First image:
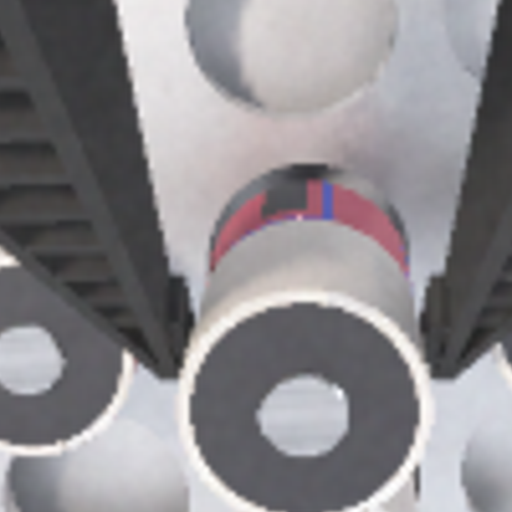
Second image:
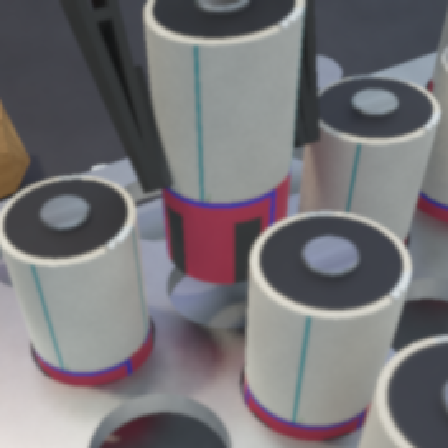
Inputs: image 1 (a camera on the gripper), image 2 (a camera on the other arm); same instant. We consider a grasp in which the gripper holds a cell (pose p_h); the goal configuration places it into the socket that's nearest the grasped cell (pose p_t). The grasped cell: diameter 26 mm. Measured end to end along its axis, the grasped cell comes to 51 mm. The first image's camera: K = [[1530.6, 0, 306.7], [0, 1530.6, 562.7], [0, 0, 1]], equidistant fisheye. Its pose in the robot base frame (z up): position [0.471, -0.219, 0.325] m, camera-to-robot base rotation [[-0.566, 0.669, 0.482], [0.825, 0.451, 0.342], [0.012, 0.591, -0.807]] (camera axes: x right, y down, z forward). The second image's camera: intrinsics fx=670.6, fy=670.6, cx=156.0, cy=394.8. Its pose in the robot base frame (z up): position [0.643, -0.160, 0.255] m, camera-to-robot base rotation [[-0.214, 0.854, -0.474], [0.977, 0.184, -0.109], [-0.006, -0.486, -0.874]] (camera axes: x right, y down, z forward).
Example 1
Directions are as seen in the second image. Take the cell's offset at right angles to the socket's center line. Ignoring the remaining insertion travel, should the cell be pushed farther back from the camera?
No.
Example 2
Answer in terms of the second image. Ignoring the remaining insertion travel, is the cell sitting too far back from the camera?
Yes.
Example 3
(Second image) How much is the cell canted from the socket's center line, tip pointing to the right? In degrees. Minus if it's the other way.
1
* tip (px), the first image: [309, 276]
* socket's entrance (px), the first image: [309, 262]
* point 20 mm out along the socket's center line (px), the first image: [309, 304]
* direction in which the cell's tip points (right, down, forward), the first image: [0.01, -0.45, 0.89]
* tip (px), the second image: [225, 244]
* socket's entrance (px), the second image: [227, 283]
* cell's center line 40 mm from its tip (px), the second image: [223, 64]
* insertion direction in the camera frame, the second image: [0.08, 0.61, 0.79]
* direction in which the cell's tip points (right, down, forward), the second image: [0.09, 0.60, 0.79]
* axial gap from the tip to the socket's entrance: 1.1 cm
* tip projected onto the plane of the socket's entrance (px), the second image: [225, 281]
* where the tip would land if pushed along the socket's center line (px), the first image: [309, 254]
